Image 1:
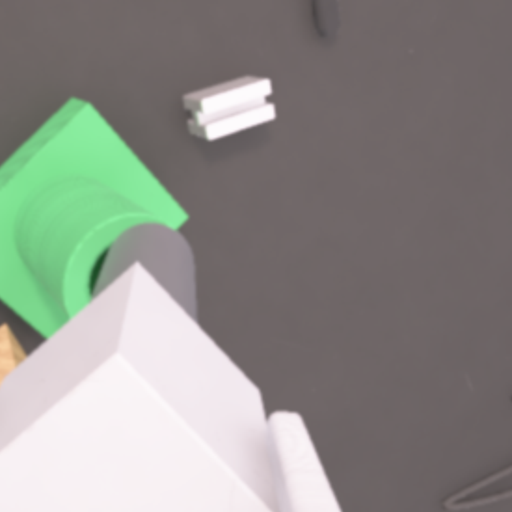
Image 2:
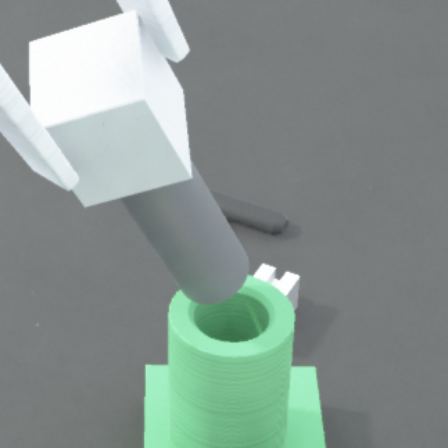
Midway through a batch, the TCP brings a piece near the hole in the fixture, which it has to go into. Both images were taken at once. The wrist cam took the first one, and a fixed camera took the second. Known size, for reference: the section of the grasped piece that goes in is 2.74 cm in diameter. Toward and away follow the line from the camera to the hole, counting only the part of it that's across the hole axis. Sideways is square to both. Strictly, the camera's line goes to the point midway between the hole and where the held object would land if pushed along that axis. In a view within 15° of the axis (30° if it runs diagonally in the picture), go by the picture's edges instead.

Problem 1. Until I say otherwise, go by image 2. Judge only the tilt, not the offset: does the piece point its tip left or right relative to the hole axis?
Right

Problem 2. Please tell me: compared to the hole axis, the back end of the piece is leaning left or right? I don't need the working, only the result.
Left

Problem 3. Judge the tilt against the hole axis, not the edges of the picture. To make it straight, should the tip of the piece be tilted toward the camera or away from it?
The tip should be tilted 20° toward the camera.

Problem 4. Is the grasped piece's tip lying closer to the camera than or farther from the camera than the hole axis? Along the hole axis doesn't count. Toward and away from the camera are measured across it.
Farther

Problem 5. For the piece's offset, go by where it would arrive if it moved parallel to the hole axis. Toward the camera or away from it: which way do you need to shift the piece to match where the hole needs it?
Toward
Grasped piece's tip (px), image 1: (150, 264)
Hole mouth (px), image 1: (130, 280)
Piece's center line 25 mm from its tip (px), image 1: (146, 291)
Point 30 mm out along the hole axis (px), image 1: (170, 315)
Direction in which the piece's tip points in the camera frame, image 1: [0.01, -0.17, 0.99]
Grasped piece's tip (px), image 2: (213, 271)
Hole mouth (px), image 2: (231, 312)
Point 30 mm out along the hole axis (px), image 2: (234, 248)
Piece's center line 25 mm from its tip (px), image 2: (191, 236)
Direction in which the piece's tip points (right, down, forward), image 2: [0.37, 0.58, 0.72]
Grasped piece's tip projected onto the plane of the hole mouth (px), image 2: (212, 299)
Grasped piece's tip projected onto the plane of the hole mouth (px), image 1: (133, 252)

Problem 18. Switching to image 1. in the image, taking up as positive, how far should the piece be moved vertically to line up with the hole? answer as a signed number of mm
-8.0 mm

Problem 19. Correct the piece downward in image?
Yes

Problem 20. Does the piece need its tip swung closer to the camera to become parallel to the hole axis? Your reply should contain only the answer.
Yes

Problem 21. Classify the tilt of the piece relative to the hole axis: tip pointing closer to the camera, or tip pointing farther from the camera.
Farther
